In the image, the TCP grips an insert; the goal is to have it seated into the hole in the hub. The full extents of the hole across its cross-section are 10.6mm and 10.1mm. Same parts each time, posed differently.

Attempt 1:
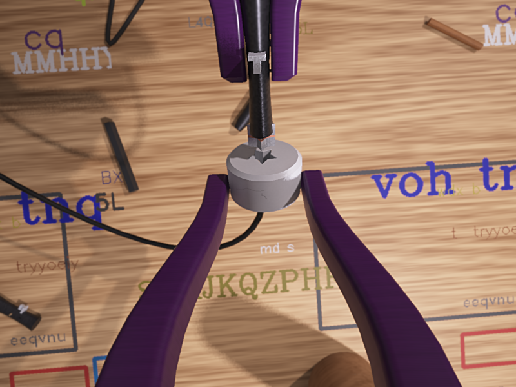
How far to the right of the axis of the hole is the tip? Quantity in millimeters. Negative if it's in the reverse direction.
0.0
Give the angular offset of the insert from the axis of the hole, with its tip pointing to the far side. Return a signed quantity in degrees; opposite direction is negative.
0
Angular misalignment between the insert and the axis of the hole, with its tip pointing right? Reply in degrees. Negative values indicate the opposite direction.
0
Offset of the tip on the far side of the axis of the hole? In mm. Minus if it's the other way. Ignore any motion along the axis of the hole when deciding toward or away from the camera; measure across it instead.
0.0
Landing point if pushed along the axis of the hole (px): (262,155)
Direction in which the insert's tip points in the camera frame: [0.05, 0.78, 0.63]

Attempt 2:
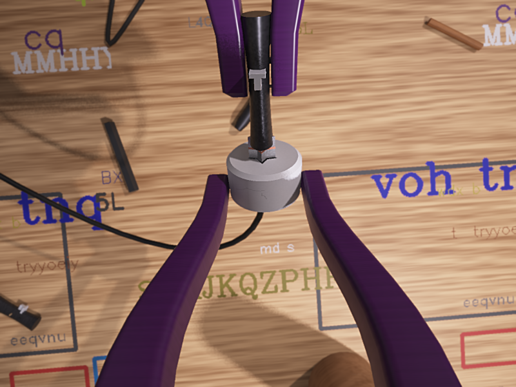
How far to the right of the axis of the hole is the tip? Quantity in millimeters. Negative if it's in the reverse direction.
-0.1
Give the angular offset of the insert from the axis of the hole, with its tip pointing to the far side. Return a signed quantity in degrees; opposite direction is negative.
0
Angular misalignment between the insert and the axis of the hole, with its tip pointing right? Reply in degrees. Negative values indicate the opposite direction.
0
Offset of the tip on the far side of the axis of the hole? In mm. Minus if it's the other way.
0.0
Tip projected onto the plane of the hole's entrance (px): (262,155)
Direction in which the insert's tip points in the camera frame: [0.05, 0.78, 0.63]

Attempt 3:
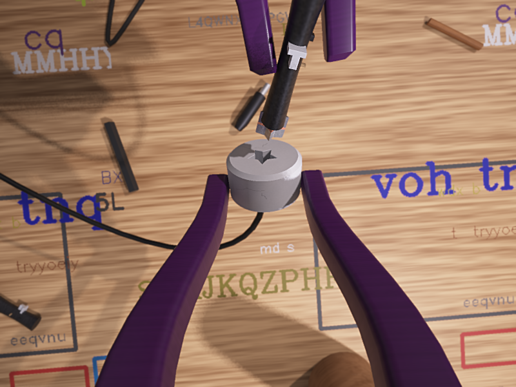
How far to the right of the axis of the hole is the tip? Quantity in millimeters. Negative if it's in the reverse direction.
2.6
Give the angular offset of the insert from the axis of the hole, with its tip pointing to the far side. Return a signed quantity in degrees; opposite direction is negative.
10
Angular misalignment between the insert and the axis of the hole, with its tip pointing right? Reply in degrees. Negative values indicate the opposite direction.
-15
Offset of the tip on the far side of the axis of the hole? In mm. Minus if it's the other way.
-0.2
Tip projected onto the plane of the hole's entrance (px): (269,155)
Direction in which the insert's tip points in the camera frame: [-0.21, 0.65, 0.73]

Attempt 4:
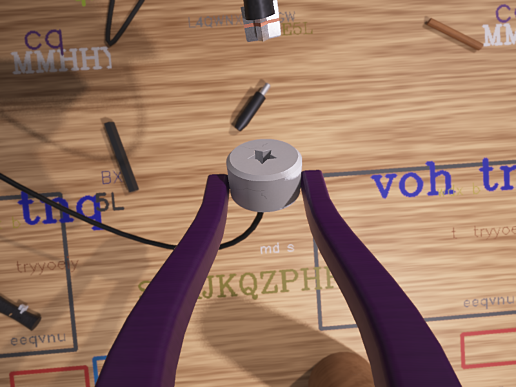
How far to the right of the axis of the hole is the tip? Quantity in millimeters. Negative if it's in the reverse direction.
1.9
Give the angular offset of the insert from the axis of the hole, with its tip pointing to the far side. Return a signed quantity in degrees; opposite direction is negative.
-1
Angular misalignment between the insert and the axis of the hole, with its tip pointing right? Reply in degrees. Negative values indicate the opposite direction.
7
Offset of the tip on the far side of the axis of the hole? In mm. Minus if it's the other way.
-1.1
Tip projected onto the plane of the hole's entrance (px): (267,156)
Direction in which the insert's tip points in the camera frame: [0.17, 0.77, 0.61]

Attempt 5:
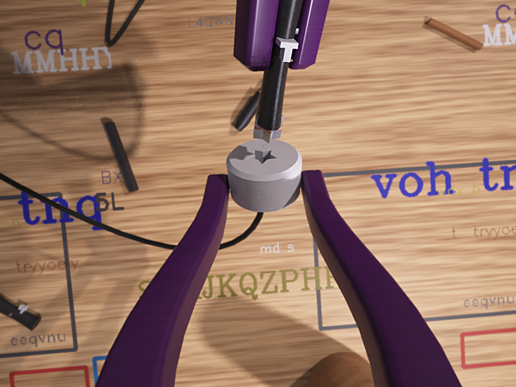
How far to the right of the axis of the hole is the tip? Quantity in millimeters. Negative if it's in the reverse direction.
1.4
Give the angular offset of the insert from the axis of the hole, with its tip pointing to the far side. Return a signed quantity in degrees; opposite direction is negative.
2
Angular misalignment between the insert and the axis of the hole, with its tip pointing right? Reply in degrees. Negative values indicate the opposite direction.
-10
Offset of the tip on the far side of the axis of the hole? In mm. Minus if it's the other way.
-2.6
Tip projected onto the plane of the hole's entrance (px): (266,159)
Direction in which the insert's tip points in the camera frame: [-0.12, 0.75, 0.65]
